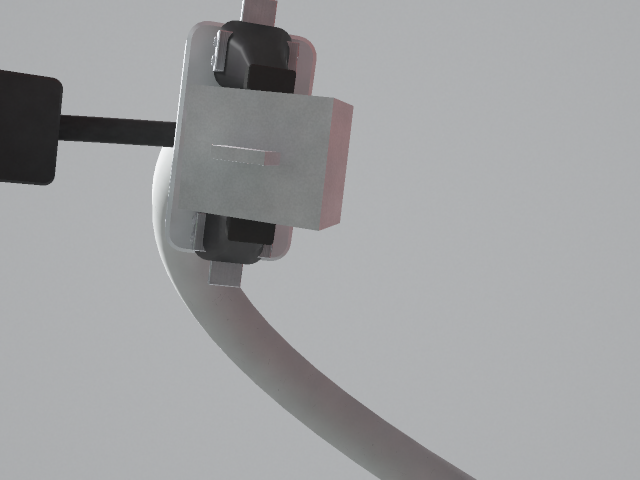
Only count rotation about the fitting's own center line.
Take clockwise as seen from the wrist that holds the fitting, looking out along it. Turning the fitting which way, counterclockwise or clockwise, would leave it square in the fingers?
counterclockwise
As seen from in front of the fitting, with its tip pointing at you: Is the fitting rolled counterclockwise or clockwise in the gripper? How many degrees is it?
counterclockwise, 2°
